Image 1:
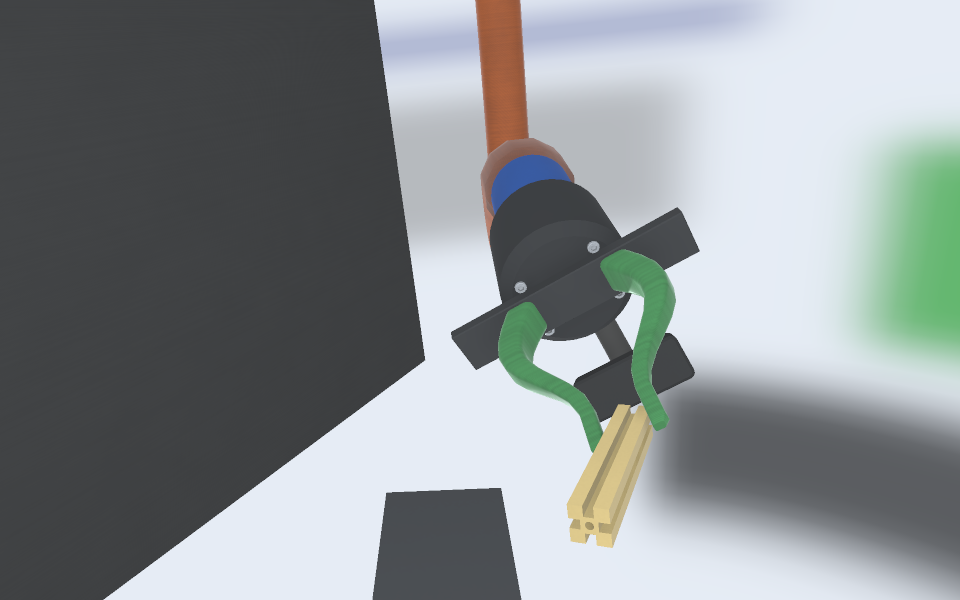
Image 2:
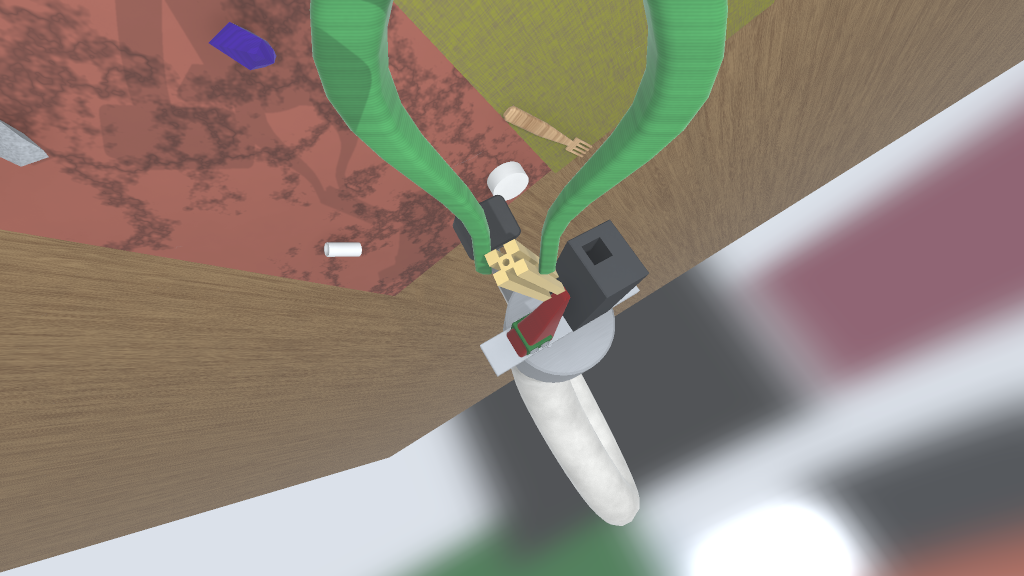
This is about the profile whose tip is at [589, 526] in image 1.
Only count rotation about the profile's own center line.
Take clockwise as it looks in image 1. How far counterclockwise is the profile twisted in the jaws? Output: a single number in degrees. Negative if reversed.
-24.5
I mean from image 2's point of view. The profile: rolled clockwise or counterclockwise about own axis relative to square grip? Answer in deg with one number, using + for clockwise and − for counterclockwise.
-24.5
